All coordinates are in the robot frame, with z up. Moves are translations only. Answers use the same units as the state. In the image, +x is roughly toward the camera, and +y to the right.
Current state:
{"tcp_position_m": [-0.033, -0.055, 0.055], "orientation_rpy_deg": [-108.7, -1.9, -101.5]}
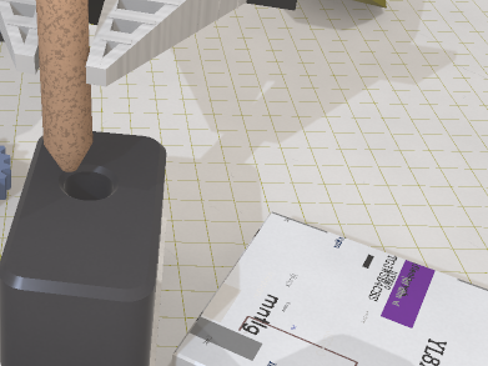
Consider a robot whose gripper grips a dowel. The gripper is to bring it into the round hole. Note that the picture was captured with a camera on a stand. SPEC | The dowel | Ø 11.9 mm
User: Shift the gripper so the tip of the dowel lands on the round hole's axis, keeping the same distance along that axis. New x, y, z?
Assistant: [-0.031, -0.050, 0.055]
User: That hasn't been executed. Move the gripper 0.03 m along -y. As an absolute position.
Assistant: [-0.033, -0.085, 0.055]
